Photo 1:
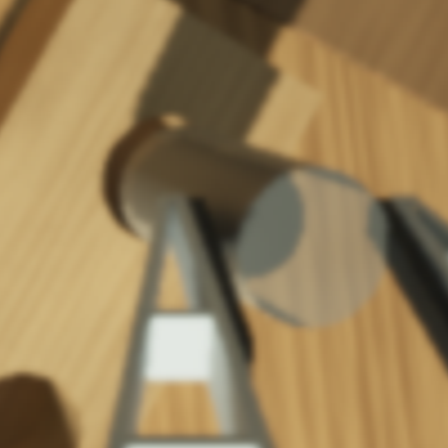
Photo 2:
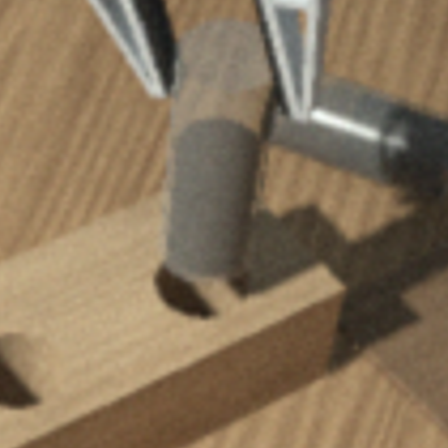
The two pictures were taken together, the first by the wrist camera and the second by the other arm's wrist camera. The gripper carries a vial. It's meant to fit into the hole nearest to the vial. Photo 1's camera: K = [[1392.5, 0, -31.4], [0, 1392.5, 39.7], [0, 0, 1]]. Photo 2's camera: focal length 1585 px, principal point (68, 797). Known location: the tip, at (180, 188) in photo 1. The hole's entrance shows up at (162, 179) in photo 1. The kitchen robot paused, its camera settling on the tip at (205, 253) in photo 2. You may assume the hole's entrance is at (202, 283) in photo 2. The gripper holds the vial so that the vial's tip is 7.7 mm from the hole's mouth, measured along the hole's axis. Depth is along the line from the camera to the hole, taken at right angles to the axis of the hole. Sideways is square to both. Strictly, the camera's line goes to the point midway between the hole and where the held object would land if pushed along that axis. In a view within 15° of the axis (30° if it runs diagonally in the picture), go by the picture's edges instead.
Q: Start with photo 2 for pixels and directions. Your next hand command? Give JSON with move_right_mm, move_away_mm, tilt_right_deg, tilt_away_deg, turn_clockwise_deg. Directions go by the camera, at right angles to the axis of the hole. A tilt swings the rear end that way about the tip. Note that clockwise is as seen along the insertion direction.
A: {"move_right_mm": 0.0, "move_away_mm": 0.0, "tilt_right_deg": 0, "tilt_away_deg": 0, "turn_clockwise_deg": 0}
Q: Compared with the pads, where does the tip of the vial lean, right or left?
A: Left
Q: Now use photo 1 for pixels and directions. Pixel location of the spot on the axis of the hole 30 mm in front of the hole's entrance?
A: (239, 215)
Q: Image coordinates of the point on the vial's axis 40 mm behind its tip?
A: (297, 240)
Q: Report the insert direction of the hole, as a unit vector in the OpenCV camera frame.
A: [-0.20, -0.05, 0.98]
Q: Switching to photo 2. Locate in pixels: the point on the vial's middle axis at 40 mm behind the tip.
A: (227, 76)
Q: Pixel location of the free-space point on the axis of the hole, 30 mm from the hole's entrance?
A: (217, 160)
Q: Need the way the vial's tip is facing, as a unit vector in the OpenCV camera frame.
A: [-0.02, 0.46, 0.89]
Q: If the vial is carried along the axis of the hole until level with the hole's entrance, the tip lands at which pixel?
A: (202, 283)
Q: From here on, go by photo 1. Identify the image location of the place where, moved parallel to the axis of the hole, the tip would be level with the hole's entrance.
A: (162, 180)
